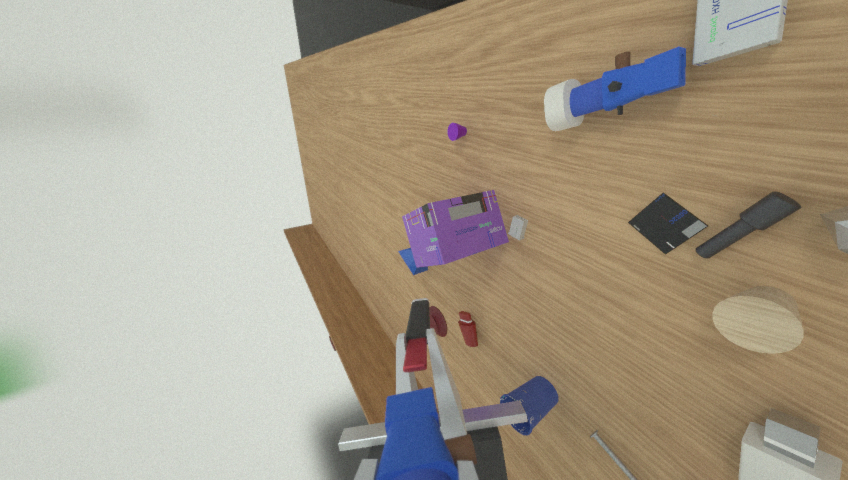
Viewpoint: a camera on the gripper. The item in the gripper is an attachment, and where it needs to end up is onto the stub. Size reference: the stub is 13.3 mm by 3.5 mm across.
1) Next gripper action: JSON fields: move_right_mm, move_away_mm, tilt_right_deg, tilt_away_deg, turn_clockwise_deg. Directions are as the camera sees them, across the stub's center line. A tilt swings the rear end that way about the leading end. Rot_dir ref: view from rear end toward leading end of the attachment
{"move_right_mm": 0.2, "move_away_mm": -5.4, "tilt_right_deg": -6, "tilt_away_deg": 0, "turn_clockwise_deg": 1}

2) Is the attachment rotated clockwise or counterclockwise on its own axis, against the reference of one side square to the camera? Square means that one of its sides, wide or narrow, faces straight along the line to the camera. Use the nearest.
counterclockwise

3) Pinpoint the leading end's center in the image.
(411, 403)

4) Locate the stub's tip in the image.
(414, 369)

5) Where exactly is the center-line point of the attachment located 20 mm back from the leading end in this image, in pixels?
(413, 436)

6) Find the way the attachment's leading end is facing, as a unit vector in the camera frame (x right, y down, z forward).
[-0.09, -0.06, 0.99]

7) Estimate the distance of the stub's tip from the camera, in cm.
16.3 cm

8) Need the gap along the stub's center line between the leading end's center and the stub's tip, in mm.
20.4

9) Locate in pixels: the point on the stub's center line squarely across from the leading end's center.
(413, 391)

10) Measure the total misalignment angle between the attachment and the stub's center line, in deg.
6
